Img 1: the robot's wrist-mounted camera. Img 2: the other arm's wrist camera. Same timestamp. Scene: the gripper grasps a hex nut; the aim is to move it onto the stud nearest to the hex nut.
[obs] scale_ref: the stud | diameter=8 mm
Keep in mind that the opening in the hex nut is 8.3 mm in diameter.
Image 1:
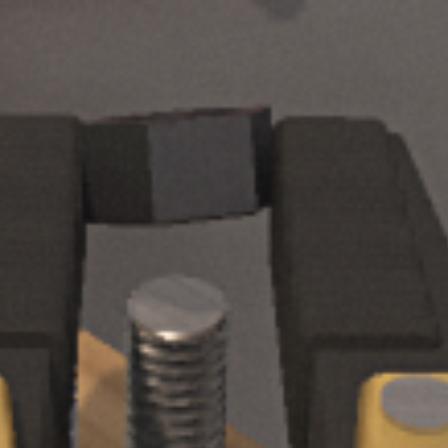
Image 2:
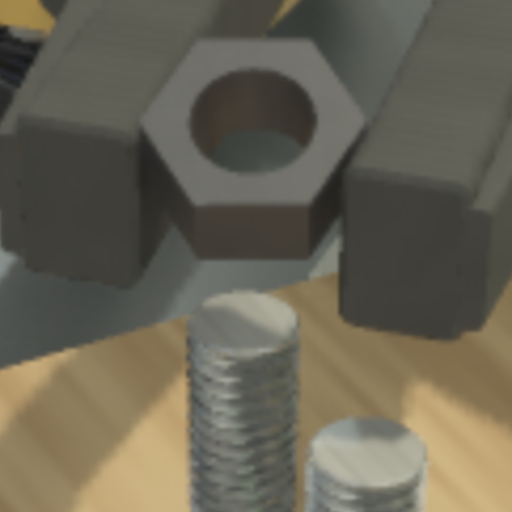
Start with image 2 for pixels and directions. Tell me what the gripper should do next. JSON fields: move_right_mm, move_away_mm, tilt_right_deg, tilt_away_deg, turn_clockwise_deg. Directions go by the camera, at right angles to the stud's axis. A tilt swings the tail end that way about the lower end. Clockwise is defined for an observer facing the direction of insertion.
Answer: {"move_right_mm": -0.7, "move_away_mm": -2.9, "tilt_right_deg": 2, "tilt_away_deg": 25, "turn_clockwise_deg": 0}
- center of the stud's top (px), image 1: (177, 304)
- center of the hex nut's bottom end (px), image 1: (182, 213)
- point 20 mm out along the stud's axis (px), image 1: (182, 57)
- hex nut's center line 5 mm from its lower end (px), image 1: (177, 141)
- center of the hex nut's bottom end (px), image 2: (255, 180)
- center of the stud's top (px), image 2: (243, 320)
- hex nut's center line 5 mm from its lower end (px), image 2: (253, 137)
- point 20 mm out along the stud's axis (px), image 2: (246, 57)
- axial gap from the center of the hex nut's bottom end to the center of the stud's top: 9.3 mm
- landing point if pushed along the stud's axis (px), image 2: (253, 297)
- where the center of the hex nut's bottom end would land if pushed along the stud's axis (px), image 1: (179, 328)

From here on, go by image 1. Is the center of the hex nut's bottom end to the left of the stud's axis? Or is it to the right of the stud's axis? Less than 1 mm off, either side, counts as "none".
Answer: none
